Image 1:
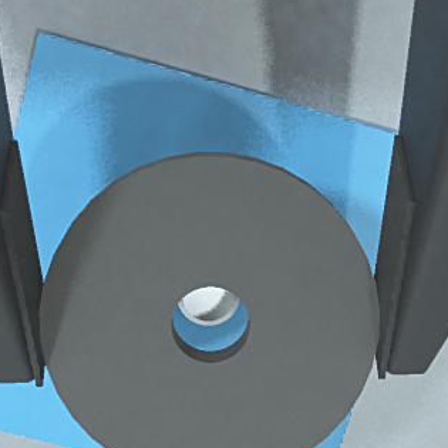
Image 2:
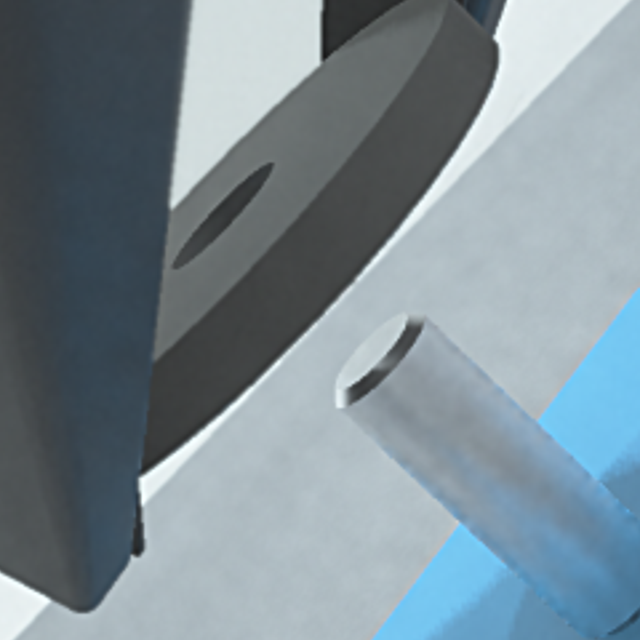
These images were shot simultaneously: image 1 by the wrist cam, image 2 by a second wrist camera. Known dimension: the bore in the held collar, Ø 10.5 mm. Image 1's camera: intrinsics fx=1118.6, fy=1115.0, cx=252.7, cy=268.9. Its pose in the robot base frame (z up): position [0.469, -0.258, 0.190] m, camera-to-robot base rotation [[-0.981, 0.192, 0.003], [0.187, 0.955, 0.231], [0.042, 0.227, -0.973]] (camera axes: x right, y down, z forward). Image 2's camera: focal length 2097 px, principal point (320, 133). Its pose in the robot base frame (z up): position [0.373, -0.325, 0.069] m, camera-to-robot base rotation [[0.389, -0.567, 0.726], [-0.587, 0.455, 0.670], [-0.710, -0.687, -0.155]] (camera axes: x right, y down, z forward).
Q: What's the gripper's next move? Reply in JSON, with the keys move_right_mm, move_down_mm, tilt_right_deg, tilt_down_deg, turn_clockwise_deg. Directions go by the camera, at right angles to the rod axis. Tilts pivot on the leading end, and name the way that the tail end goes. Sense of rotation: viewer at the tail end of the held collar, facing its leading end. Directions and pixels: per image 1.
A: {"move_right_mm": -0.2, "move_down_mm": -0.1, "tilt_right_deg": 0, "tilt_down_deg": 0, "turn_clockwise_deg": 0}
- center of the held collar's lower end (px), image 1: (210, 314)
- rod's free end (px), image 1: (208, 296)
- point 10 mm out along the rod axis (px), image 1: (208, 315)
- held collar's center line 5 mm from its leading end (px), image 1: (210, 324)
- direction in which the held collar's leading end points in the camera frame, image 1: [-0.05, -0.23, 0.97]
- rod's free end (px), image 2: (371, 351)
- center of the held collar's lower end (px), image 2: (276, 266)
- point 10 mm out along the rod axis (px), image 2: (273, 258)
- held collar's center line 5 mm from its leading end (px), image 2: (227, 219)
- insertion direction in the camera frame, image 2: [0.71, 0.69, 0.16]
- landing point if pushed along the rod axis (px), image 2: (369, 354)
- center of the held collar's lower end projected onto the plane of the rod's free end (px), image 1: (210, 297)
